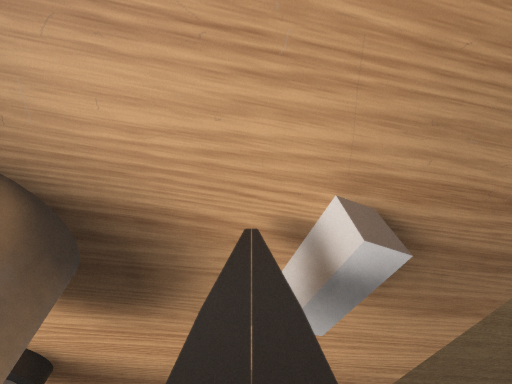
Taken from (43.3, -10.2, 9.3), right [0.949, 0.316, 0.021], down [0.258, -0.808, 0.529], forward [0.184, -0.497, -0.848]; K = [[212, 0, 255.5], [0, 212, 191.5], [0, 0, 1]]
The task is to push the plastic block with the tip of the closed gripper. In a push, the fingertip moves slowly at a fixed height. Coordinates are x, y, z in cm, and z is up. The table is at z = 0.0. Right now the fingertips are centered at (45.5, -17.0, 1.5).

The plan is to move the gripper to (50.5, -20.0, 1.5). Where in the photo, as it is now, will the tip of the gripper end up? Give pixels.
(315, 286)

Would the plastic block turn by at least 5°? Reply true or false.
true

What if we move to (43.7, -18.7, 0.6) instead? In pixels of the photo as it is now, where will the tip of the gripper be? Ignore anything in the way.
(211, 236)

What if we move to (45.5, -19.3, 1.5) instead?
(238, 261)

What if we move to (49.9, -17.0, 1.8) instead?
(333, 256)

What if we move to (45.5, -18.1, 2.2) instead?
(244, 259)

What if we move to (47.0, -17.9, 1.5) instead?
(274, 250)
